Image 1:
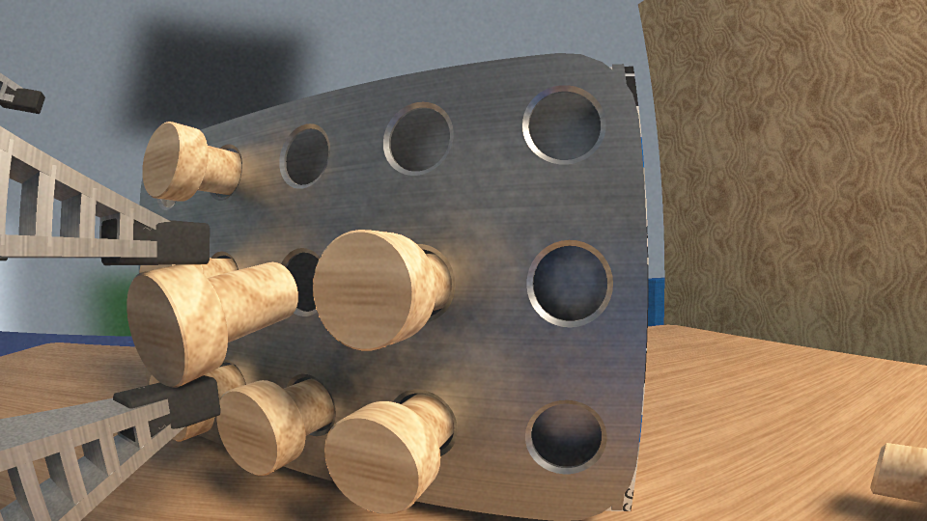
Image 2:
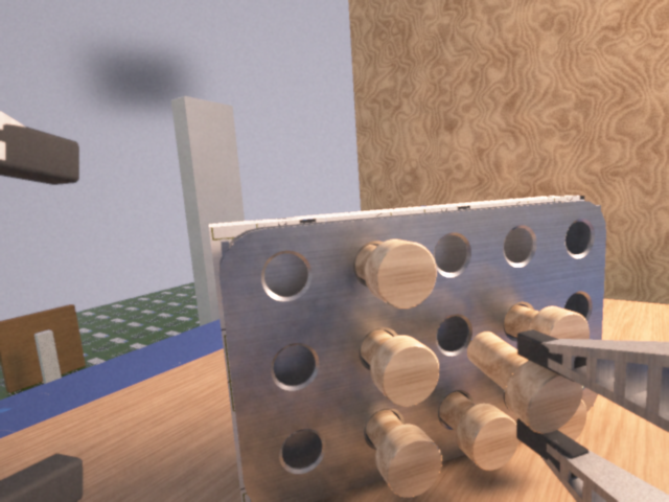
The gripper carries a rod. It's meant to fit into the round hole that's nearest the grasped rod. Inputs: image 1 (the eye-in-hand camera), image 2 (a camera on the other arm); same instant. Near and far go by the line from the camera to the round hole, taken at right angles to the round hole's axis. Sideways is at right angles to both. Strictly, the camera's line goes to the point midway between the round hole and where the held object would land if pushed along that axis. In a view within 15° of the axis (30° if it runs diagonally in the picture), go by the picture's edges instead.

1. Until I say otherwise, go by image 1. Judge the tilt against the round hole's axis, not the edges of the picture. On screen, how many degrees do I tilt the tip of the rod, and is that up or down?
9°, down
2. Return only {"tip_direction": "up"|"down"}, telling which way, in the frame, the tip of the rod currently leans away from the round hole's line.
{"tip_direction": "up"}
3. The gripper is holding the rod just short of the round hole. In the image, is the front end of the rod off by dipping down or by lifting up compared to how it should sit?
up
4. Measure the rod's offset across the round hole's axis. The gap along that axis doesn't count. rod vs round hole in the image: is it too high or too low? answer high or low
low
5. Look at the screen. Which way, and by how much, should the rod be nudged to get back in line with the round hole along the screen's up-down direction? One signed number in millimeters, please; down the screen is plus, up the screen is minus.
-1.7 mm
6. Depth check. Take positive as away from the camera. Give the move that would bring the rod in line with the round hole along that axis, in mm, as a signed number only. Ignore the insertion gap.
+3.5
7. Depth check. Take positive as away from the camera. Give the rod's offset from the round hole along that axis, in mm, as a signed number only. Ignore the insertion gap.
-3.5
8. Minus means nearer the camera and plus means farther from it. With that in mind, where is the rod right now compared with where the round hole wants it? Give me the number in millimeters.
-3.5 mm
